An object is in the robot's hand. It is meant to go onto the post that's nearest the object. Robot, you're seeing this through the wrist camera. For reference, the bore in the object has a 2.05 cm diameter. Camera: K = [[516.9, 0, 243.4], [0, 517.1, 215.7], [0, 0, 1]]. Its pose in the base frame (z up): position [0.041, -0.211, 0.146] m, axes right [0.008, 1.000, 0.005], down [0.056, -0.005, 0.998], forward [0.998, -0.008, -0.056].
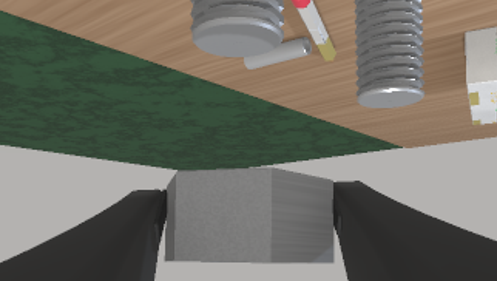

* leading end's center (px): (246, 182)
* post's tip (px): (237, 41)
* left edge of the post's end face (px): (194, 42)
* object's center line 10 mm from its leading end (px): (245, 229)
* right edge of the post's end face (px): (280, 41)
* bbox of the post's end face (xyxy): [194, 23, 280, 57]
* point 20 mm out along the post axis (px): (237, 135)
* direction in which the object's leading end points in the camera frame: [0.01, -1.00, 0.09]
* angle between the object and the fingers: 55°
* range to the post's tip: 11.5 cm
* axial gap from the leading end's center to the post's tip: 30 mm
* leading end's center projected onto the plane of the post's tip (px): (245, 47)
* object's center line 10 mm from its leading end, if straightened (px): (246, 229)
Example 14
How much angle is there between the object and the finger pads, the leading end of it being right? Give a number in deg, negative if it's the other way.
+3
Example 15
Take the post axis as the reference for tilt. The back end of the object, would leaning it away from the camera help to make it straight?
Yes
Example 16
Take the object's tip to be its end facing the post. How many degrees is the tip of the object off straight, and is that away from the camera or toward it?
2°, away from the camera
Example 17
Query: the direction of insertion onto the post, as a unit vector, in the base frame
[0.00, 0.00, -1.00]
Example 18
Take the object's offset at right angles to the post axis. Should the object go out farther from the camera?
No
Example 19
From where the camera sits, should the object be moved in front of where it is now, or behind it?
in front
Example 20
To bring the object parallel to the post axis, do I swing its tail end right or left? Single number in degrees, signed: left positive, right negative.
-1
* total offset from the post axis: 3 mm
